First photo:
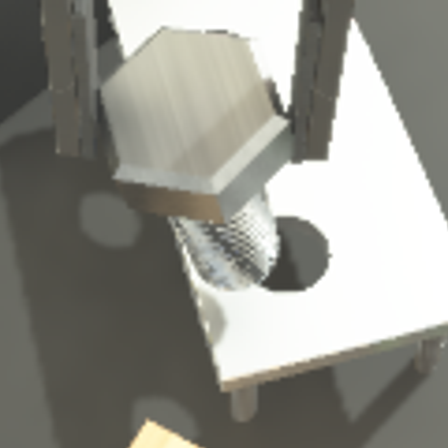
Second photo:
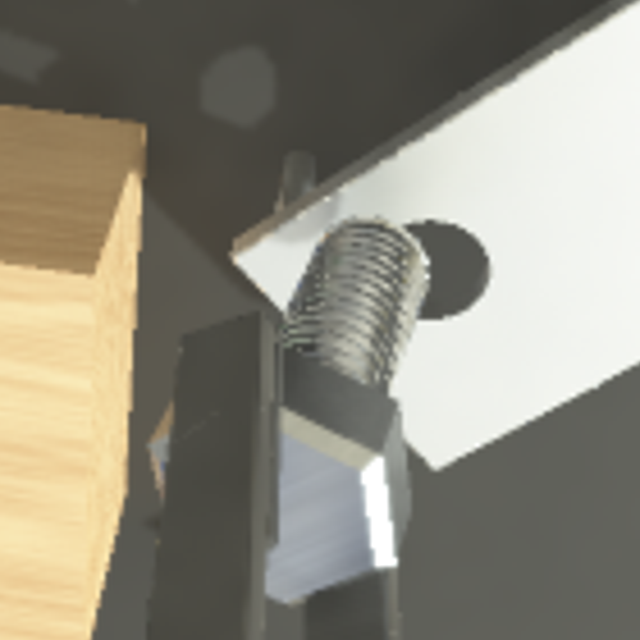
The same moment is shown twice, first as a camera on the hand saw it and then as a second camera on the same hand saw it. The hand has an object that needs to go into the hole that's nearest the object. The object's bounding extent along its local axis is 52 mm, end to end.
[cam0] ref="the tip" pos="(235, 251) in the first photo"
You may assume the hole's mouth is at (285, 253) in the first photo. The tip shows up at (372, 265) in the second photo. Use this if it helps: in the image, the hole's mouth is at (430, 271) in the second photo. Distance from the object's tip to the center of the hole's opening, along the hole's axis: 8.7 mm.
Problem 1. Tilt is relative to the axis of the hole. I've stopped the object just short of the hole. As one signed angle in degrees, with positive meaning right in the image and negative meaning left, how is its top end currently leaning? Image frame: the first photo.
-7°
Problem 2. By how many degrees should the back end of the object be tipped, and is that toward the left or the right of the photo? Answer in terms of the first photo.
7°, toward the right.
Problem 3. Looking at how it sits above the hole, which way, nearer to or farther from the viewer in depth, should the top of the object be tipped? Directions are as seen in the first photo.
Away from the viewer
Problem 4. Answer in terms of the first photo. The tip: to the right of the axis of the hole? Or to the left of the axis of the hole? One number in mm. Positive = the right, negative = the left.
-9
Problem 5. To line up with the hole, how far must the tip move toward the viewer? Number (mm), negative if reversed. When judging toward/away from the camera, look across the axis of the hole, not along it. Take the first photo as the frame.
-5
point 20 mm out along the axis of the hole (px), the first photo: (289, 192)
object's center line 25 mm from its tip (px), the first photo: (214, 188)
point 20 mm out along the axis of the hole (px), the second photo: (429, 360)
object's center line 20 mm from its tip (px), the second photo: (338, 347)
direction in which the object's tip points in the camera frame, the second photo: [0.26, -0.50, 0.82]
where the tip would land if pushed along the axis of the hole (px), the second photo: (375, 229)
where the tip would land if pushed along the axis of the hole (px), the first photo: (235, 275)
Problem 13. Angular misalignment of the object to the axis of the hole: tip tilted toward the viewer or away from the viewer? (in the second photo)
away
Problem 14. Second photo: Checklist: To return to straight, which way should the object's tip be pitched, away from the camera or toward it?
The tip should be pitched 4° toward the camera.
